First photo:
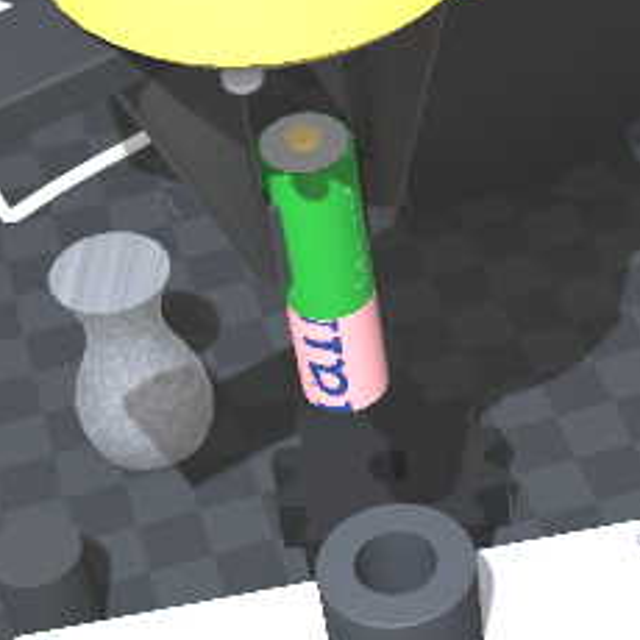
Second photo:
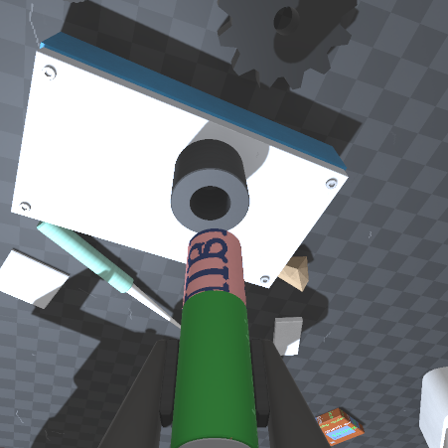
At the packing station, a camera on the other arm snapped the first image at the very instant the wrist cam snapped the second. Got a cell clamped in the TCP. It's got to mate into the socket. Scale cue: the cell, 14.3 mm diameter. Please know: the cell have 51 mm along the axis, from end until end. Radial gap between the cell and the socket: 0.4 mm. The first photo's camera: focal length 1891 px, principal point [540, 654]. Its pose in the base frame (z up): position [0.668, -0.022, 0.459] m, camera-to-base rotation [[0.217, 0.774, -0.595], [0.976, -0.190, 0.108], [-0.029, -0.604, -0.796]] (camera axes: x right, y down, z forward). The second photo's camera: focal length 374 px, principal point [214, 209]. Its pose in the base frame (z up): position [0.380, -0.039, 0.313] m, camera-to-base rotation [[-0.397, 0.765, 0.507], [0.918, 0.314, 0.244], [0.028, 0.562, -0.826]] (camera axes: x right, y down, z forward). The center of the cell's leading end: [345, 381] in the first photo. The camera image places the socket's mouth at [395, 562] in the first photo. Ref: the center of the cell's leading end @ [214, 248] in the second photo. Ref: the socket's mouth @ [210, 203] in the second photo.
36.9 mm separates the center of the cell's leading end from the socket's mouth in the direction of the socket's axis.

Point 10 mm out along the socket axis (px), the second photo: [210, 219]
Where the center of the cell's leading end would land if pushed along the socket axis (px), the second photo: [211, 179]
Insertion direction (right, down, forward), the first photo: [0.03, 0.60, 0.80]

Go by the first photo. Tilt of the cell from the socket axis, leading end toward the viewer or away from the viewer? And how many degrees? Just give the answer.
Away, 2°

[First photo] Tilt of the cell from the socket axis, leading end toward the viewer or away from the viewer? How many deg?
Away, 2°

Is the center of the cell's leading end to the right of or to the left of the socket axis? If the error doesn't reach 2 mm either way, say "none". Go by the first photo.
Left
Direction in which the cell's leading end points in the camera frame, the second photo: [0.00, -0.58, 0.81]

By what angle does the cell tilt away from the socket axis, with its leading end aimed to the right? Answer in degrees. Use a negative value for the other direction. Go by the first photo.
1

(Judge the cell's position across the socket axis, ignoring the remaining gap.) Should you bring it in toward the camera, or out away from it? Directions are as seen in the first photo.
In toward the camera

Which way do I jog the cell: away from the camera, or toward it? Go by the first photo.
toward
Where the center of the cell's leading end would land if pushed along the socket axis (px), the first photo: [368, 527]
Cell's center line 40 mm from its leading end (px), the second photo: [214, 395]
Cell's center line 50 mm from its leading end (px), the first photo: [303, 142]
